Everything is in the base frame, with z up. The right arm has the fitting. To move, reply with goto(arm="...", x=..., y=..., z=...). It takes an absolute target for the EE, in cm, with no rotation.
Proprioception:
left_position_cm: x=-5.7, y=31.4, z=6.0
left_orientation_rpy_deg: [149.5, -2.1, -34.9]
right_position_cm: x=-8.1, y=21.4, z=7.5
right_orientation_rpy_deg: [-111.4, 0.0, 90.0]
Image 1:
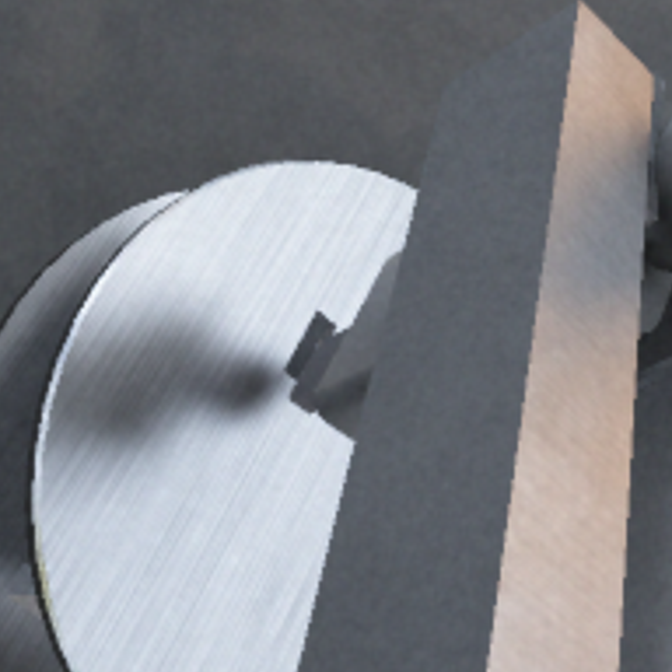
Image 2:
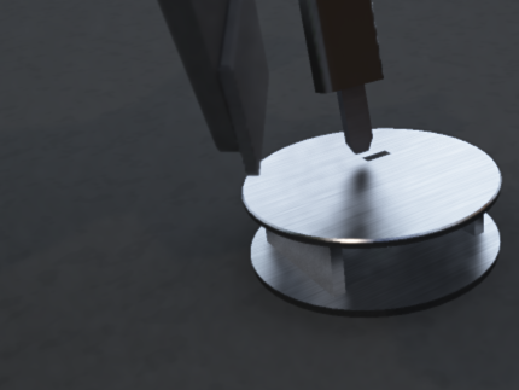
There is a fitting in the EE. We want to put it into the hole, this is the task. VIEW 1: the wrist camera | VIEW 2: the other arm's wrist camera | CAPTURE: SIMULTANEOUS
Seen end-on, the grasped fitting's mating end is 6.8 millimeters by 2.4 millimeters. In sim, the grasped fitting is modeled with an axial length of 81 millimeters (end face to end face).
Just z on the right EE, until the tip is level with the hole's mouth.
goto(arm="right", x=-8.1, y=21.4, z=7.3)

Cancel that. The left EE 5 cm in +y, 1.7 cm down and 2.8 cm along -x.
goto(arm="left", x=-8.5, y=36.4, z=4.3)
